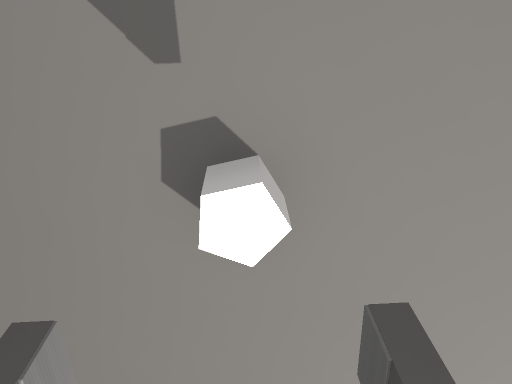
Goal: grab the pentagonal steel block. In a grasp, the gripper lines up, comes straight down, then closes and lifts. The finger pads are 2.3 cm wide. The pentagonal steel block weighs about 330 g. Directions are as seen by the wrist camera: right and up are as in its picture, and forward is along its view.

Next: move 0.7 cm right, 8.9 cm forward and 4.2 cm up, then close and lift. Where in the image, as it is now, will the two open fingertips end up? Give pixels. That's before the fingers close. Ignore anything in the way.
(172, 190) and (324, 183)

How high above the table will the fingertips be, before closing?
1.4 cm

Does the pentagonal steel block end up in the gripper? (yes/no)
yes
